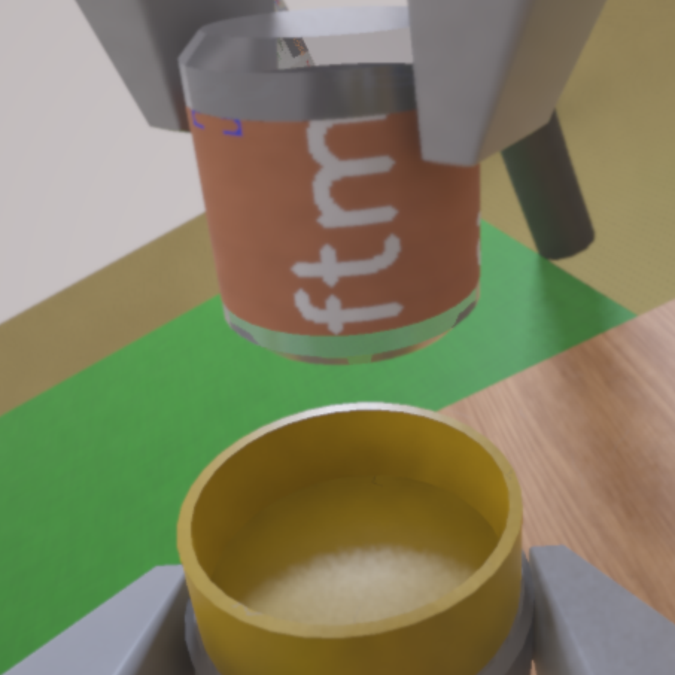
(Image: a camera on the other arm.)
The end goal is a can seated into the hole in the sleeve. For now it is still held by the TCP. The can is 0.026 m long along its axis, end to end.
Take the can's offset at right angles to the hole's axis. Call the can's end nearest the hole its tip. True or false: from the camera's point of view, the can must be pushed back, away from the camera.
False
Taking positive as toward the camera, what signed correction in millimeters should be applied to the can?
+3.3 mm
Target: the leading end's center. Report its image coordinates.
(354, 311)
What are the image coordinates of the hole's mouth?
(351, 497)
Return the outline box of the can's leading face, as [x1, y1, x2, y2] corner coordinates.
[249, 269, 458, 365]
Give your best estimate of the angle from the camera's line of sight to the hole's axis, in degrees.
50°
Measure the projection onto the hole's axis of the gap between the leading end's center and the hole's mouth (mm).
19.8 mm
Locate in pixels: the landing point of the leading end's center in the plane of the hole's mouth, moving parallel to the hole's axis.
(369, 475)
